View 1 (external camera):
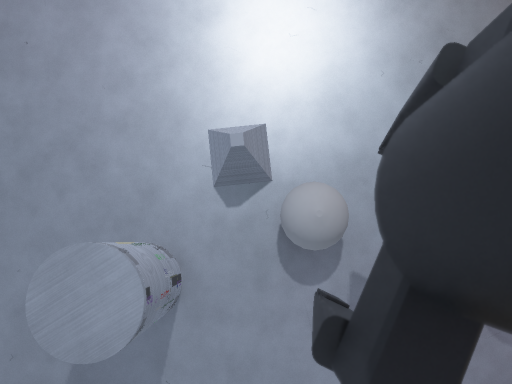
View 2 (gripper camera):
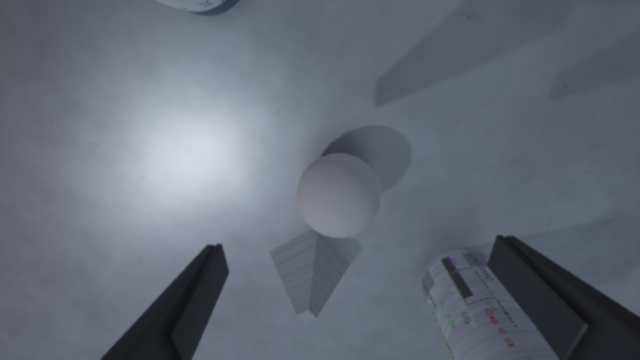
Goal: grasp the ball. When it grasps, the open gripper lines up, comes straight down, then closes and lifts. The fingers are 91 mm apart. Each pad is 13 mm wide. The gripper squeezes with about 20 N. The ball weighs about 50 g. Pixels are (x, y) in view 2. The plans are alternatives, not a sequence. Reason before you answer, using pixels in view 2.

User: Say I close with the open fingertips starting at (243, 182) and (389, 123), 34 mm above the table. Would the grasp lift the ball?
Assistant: Way in: clear.
Between the pads: nothing. They close 2 mm to the side of it.
Answer: No.

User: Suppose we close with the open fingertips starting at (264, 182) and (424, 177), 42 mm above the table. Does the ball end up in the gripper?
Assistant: Way in: clear.
The fingers overlap it by 10 mm from their tips.
They meet a corner or a slope.
That's too steep for friction to hold.
Answer: No

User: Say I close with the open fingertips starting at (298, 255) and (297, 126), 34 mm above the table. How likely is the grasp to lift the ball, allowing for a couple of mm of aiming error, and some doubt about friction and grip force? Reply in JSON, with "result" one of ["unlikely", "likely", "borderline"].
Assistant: Way in: clear.
The fingers overlap it by 12 mm from their tips.
They meet a corner or a slope.
That's too steep for friction to hold.
Answer: {"result": "unlikely"}
